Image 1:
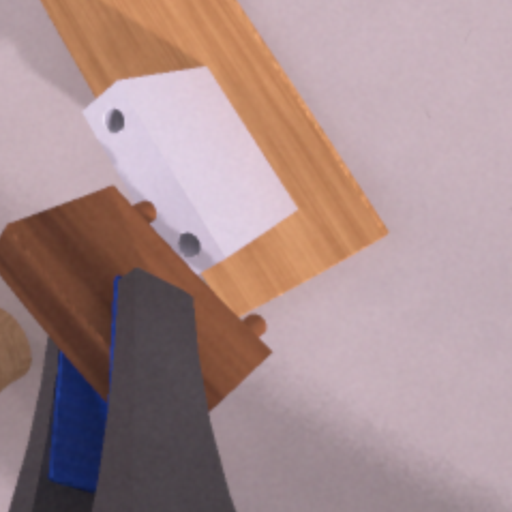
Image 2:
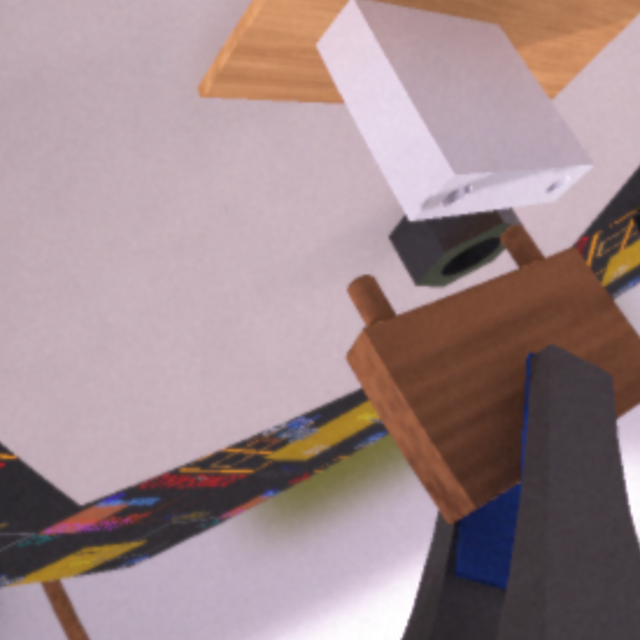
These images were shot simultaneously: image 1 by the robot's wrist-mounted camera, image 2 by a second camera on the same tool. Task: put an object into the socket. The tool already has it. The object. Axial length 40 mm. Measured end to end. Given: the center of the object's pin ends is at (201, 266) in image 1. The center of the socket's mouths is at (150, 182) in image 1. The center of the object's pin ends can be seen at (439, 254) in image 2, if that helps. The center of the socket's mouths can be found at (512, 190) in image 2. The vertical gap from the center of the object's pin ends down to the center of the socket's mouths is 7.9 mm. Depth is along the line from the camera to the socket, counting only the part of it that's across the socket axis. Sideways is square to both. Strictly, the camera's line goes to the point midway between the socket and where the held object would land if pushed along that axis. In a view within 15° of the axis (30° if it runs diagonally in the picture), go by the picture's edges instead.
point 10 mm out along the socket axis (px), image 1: (124, 192)
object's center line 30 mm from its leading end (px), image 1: (113, 321)
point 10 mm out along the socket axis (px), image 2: (539, 232)
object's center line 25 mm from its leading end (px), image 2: (519, 376)
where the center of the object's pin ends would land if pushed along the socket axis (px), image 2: (418, 217)
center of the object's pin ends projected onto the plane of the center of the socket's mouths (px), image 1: (219, 255)
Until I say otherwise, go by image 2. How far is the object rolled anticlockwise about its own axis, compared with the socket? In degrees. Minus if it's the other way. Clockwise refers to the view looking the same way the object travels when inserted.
15
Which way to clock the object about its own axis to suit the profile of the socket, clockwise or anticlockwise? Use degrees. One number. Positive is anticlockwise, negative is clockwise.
-15
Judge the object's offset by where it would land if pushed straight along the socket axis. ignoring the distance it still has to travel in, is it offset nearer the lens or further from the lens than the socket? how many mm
nearer the lens, 15 mm
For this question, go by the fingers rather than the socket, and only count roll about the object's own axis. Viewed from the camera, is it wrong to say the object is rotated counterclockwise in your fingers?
No
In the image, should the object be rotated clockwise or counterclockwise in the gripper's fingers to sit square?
clockwise
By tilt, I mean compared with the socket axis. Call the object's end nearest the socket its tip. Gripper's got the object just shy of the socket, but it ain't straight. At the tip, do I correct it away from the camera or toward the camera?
Toward
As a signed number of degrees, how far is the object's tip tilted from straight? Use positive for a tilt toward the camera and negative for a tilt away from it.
-2°
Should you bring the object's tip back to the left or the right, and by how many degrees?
The right, 2°
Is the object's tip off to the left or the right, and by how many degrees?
The left, 2°
